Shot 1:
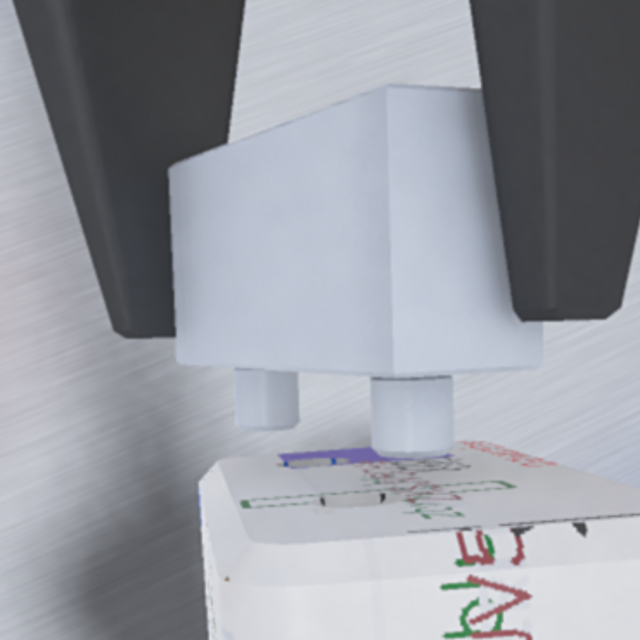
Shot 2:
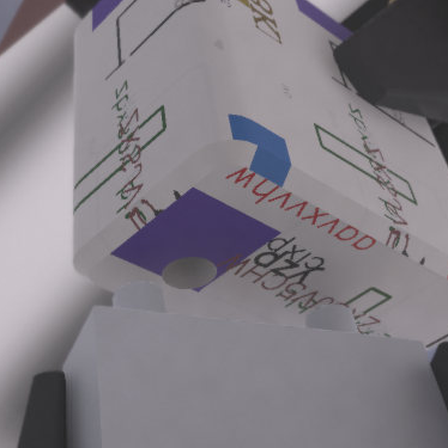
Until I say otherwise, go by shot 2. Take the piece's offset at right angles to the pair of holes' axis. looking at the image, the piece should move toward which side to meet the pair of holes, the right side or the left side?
the right side
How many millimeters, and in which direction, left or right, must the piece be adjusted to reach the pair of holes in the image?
3.6 mm, right
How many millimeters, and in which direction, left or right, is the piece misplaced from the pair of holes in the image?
3.6 mm, left
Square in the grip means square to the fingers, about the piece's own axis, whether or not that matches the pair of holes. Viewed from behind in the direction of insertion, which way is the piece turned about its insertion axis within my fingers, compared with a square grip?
Clockwise
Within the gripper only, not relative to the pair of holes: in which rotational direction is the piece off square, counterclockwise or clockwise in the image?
Clockwise
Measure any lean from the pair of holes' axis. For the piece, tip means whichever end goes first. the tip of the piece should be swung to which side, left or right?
right
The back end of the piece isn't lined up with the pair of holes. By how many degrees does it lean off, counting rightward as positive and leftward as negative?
+2.2°
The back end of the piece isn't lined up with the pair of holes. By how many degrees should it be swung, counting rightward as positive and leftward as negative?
-2.2°
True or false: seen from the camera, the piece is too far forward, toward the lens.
True
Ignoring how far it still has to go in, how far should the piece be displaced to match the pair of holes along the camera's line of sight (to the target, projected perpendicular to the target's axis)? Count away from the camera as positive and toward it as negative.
+6.1 mm
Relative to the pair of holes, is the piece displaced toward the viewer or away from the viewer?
Toward the viewer
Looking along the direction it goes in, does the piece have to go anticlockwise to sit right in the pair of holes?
No
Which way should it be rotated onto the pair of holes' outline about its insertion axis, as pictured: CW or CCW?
CW
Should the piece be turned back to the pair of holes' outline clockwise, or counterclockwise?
clockwise
